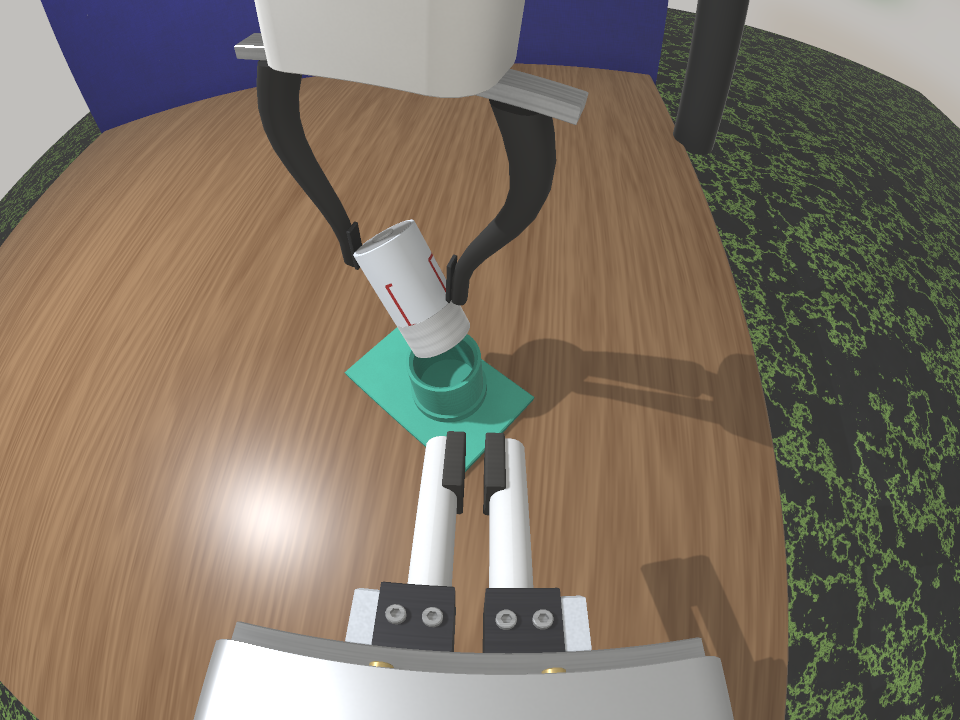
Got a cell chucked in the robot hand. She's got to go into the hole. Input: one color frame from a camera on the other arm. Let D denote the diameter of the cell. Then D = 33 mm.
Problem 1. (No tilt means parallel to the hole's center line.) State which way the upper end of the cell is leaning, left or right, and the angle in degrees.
Left, 17 degrees

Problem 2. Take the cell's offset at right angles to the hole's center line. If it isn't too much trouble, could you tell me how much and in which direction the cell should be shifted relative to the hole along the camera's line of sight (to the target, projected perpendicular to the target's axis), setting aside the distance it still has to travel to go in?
2.2 mm toward the camera

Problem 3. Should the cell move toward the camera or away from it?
toward

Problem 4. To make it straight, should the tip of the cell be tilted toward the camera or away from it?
The tip should be tilted 27° away from the camera.

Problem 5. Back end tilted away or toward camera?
away

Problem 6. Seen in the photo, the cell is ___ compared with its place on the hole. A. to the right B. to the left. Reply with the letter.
A

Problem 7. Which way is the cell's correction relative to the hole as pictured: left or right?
Left

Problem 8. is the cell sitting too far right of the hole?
yes
